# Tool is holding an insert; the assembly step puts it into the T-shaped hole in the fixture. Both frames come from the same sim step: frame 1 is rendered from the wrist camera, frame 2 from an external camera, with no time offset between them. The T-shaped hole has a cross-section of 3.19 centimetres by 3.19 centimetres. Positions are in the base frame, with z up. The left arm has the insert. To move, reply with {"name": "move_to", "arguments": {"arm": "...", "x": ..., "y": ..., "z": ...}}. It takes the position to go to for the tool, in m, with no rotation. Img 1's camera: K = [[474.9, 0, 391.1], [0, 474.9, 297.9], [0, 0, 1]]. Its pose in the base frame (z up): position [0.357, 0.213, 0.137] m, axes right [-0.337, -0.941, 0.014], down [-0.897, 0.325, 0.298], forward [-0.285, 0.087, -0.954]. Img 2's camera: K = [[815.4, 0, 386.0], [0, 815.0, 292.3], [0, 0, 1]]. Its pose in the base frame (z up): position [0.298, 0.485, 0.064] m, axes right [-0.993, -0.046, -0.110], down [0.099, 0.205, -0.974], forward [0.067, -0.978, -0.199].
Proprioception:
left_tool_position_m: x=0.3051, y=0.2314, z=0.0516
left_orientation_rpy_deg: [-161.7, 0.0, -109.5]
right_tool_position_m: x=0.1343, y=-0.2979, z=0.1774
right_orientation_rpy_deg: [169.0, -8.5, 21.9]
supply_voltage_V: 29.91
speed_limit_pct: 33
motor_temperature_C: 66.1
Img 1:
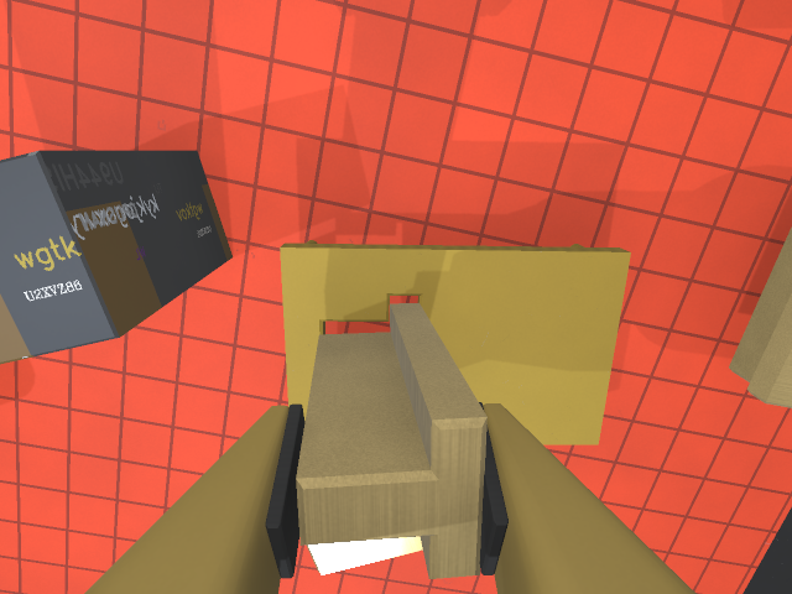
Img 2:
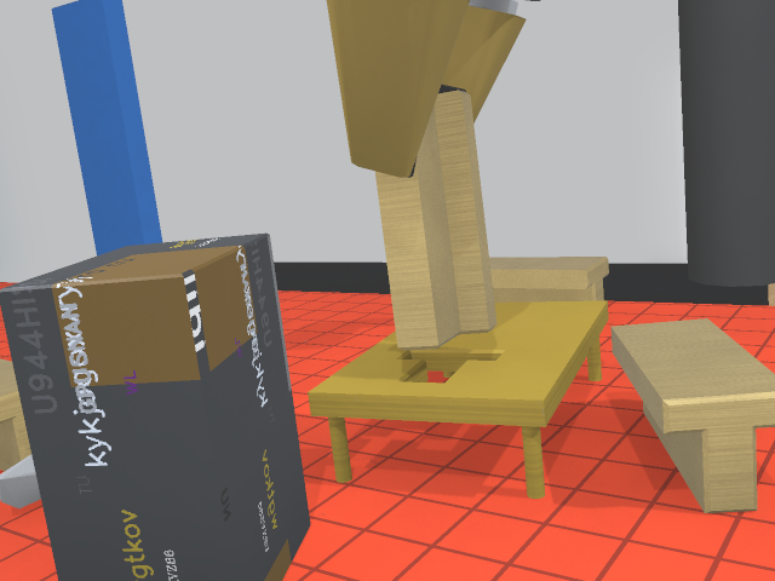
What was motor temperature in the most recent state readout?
66.1 C

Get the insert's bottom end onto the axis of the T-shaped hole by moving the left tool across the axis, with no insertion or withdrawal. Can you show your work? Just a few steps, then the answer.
Now at x=0.3051, y=0.2314, z=0.0516
Move by x=-0.0003, y=0.0000, z=0.0000
x: 0.3051 - 0.0003 = 0.3048
y: 0.2314 + 0.0000 = 0.2314
z: 0.0516 + 0.0000 = 0.0516
Final answer: {"name": "move_to", "arguments": {"arm": "left", "x": 0.3048, "y": 0.2314, "z": 0.0516}}
